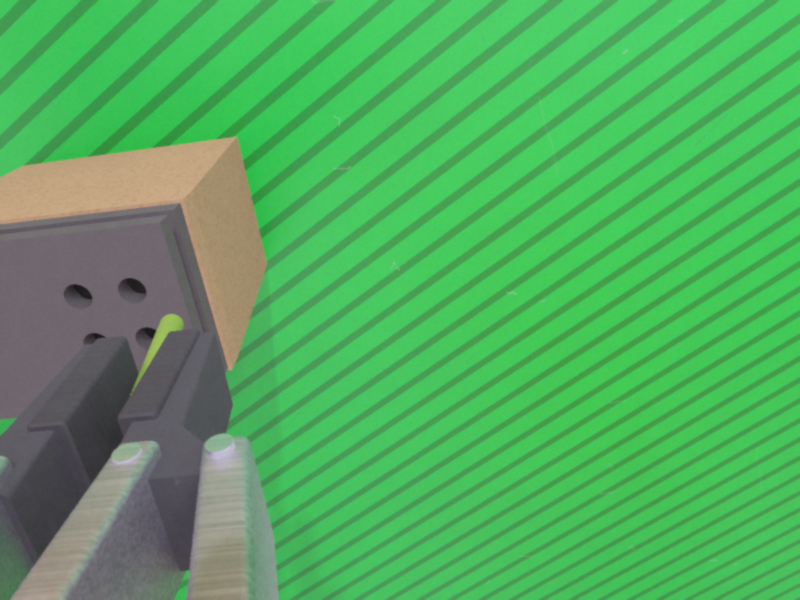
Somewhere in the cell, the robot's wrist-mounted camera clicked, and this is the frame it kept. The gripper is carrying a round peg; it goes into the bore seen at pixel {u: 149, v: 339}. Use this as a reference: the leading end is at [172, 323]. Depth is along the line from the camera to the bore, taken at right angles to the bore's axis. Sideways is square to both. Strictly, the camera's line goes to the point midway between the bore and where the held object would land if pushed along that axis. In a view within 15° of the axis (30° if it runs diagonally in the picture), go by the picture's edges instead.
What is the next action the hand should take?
Tilt the round peg's rear end 5 deg to the left and 15 deg further from the camera, pivoting on its leading end. Move the round peg 3.0 mm to the left and 17.9 mm further from the camera. Then slide it straight in.

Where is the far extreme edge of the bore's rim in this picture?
[142, 348]

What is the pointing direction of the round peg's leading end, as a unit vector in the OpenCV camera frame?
[-0.23, -0.30, 0.93]

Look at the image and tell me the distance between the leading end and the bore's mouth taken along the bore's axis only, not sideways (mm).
12.2

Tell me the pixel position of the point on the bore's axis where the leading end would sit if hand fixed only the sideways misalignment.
[134, 359]

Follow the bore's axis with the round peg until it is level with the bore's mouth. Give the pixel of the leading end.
[185, 305]
